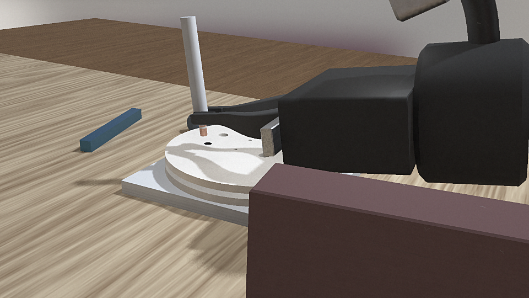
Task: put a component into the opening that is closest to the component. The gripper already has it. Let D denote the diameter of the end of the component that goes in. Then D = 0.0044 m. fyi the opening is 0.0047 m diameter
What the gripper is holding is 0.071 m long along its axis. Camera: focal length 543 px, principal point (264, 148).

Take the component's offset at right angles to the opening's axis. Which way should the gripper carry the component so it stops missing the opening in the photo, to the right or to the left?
It should carry it to the right.
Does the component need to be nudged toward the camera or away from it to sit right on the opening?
Away from it
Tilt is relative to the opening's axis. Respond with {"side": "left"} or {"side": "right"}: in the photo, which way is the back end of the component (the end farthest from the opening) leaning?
{"side": "left"}
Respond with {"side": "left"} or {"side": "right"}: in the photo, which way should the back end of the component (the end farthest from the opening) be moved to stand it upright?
{"side": "right"}
